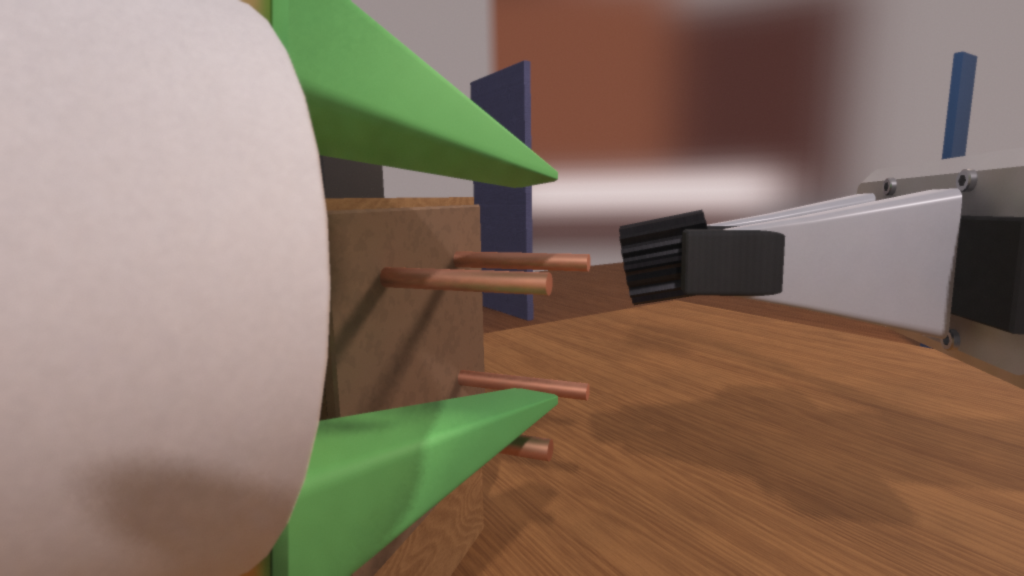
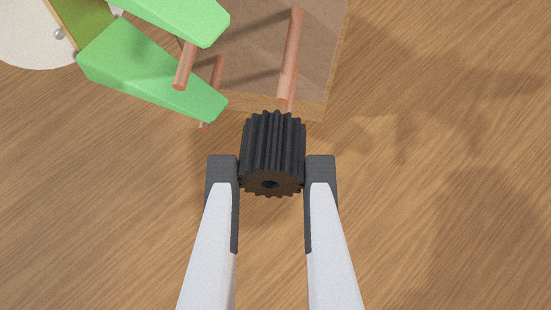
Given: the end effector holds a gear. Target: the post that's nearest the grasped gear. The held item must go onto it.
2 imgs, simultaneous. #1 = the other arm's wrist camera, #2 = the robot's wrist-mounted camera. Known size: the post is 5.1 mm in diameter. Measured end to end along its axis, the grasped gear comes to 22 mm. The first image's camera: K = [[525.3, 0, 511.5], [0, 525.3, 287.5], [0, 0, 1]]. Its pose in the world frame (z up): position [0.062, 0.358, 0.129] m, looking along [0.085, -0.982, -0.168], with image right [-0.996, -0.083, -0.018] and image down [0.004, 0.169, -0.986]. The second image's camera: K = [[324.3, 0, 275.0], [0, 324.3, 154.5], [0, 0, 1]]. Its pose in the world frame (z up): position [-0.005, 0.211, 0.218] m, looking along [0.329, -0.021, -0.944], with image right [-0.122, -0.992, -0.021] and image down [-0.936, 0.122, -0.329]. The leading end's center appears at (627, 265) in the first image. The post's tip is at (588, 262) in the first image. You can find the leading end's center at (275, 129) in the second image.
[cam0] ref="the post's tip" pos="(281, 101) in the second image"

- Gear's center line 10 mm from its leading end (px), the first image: (663, 259)
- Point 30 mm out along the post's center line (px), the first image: (696, 265)
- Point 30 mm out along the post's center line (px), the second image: (268, 178)
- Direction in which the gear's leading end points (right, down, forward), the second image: [0.07, -0.86, 0.51]
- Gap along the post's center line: 11.2 mm
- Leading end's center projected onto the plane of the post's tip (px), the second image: (279, 101)
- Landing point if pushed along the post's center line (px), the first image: (588, 264)

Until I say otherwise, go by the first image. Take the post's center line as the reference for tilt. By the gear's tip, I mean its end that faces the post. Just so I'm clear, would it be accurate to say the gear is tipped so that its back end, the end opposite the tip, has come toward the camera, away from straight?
No

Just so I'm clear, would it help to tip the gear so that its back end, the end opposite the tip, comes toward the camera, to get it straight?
Yes

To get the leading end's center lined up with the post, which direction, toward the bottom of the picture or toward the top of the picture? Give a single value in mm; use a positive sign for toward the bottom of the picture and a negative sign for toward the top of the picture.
-0.6

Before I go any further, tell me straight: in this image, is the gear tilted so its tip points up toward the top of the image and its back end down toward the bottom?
No

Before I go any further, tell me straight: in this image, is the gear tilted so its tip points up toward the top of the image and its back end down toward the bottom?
No

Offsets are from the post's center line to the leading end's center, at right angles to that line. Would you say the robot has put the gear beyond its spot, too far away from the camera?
No

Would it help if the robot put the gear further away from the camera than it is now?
Yes

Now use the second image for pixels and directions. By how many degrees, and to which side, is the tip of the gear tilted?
4.0° to the left

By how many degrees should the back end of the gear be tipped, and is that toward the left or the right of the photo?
4.0°, toward the left.

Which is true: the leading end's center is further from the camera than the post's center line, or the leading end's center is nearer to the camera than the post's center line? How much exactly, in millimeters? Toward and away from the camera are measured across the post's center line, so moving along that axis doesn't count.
Further, 0.5 mm

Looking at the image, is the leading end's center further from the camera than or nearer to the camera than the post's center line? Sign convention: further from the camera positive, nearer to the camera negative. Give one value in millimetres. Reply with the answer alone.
0.5

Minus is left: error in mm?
-0.8 mm

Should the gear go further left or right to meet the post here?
right
